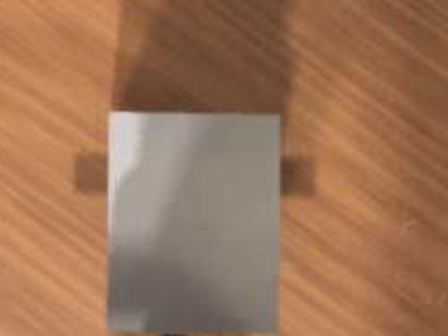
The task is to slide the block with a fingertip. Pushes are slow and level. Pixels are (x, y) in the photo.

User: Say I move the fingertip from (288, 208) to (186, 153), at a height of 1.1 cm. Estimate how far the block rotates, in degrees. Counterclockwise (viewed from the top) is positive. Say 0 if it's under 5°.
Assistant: 41

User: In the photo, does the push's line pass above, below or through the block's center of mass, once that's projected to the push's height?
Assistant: Above it

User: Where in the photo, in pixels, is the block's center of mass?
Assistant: (182, 218)

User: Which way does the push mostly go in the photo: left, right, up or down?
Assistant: left
